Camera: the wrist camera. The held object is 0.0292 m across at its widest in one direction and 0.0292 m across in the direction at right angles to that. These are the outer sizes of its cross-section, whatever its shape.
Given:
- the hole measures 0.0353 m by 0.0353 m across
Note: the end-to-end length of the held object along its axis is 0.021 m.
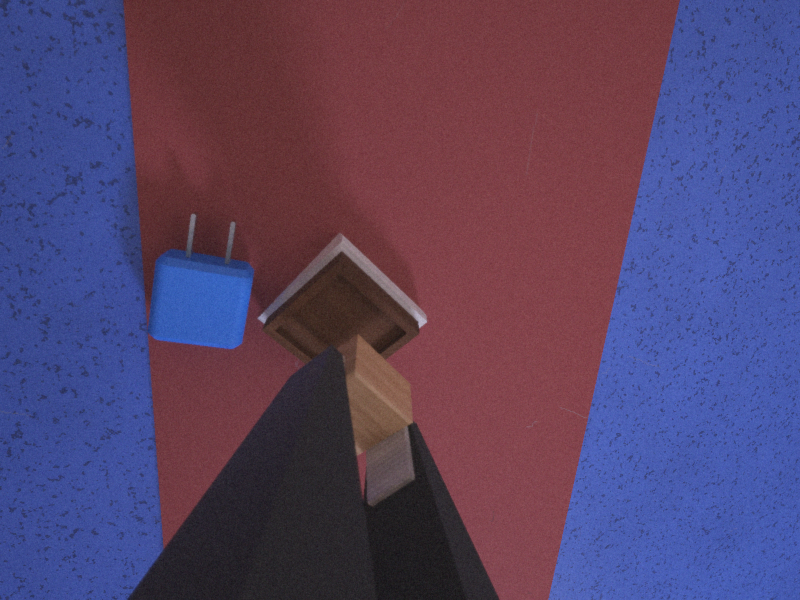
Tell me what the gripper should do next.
Roll the held object 4° anticlockwise, as seen from its tail end. Move the held object 6.6 mm to the left and 10.8 mm toward the viewer. Then slide it straight in.
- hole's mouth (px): (341,332)
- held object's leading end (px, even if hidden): (354,378)
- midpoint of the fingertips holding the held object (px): (356,398)
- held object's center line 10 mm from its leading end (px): (352,397)
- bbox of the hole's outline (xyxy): [274, 273, 407, 383]
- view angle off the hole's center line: 34°
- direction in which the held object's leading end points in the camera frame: [-0.03, -0.52, 0.85]
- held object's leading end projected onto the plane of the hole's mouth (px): (356,356)
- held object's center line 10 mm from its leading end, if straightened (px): (352,396)
